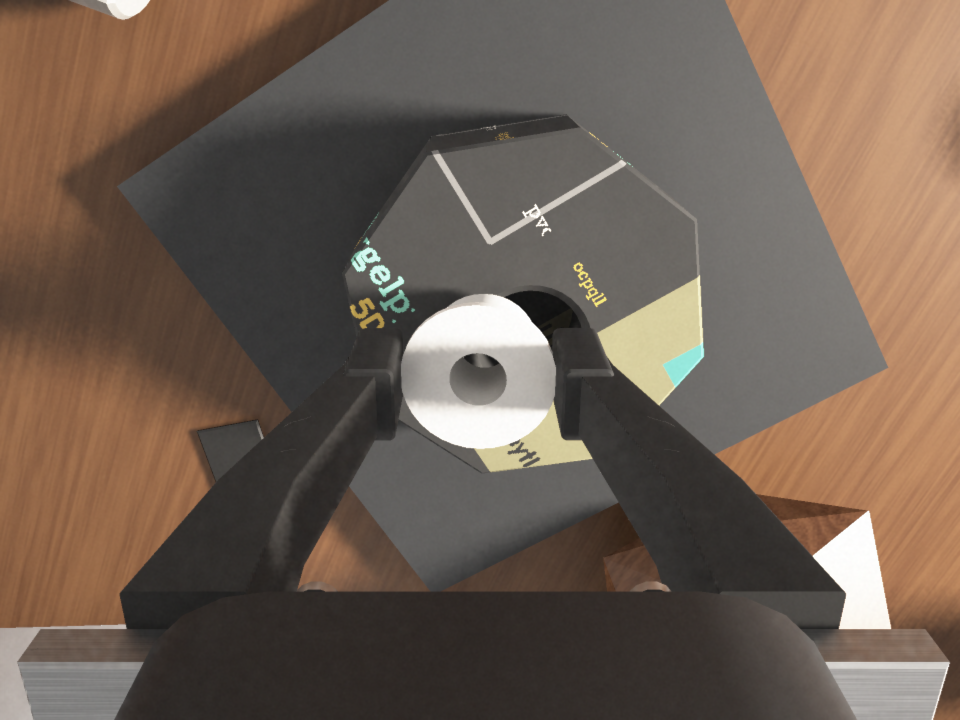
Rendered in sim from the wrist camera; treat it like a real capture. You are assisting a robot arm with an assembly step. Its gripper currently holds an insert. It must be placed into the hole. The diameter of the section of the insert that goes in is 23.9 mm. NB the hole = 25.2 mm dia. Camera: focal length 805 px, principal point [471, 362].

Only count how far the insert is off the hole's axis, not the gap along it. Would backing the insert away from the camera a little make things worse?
No
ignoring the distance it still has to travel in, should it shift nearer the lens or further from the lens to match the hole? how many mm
further from the lens, 3 mm
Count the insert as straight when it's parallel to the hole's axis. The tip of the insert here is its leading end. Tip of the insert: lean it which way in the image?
Left
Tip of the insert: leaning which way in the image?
Right
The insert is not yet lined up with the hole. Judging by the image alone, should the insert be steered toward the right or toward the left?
Toward the right
